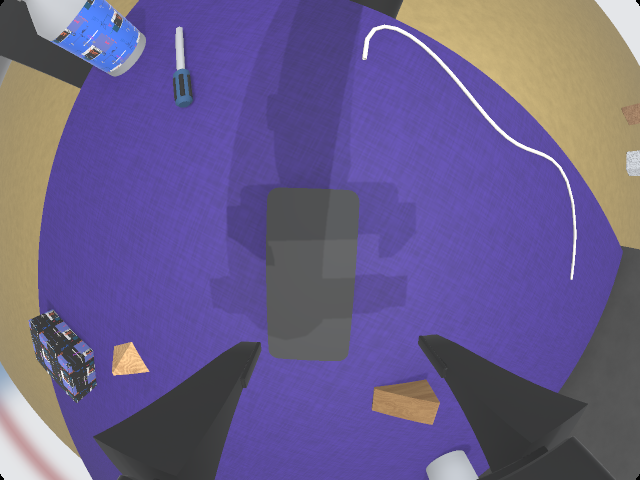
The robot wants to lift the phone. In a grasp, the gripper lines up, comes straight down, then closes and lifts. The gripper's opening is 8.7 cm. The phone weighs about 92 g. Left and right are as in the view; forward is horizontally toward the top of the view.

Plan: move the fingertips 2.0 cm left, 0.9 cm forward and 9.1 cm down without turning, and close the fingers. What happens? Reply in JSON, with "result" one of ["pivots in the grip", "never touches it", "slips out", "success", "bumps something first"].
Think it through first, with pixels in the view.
Open fingertips: (261, 282) and (360, 280)
Their height above the table: 0.5 cm
Way in: clear.
The fingers overlap it by 0.4 cm from their tips.
Width at the pads: 7.6 cm
Once gripped, the pads press on it head-on.
Weight: about 92 g
Center of mass: (310, 281), 0.4 cm horizontally from the middle of where it's gripped
The pads can hold that.
Answer: {"result": "success"}

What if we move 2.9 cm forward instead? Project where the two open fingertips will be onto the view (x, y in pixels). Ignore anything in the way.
(256, 297) and (424, 292)

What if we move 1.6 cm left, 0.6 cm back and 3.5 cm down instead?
(250, 325) and (377, 324)
